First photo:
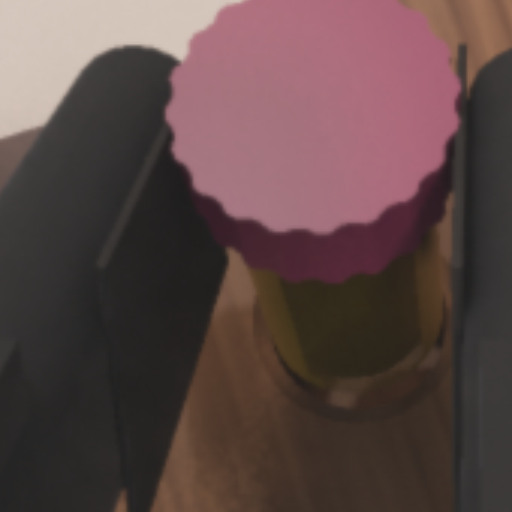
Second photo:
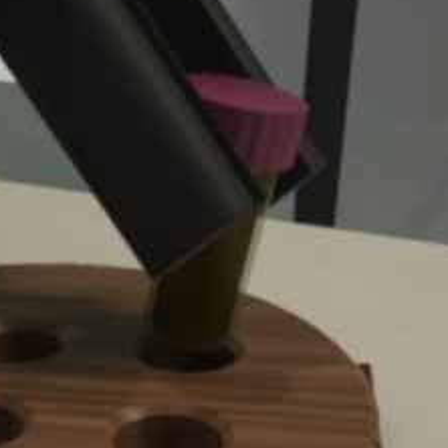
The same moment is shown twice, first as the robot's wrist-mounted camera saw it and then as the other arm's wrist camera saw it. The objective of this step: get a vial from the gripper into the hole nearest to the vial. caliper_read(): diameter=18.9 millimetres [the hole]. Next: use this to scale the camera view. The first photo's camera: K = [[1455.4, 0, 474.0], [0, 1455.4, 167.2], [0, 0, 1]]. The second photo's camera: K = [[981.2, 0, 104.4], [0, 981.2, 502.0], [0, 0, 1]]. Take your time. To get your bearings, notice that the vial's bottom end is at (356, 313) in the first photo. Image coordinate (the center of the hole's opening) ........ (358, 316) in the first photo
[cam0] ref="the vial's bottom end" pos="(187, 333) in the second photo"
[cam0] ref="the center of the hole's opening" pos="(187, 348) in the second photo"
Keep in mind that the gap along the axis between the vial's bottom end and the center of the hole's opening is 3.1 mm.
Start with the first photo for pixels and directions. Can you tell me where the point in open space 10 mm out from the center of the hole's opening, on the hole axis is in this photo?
(354, 298)

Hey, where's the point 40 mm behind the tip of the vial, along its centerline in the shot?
(320, 131)

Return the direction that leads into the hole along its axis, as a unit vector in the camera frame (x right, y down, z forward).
[-0.04, 0.27, 0.96]

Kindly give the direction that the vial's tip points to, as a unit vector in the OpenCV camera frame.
[0.00, 0.45, 0.89]

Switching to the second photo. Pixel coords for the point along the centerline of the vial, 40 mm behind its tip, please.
(236, 123)

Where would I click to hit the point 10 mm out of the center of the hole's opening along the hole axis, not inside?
(188, 300)

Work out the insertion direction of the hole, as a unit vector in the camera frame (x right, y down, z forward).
[0.02, 0.84, 0.54]

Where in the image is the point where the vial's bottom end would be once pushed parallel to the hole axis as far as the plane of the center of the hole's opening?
(186, 348)

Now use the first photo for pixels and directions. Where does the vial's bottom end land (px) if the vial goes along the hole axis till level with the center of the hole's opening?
(357, 318)

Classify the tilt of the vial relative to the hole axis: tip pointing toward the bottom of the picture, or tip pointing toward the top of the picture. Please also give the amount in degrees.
Down, 11 degrees

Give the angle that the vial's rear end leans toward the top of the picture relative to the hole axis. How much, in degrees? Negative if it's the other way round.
11

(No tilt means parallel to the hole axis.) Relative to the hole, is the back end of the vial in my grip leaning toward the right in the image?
No

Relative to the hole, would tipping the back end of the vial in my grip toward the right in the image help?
Yes

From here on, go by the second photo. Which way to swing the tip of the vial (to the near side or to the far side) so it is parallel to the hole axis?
Near side

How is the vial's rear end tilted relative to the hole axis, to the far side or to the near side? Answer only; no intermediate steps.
Near side
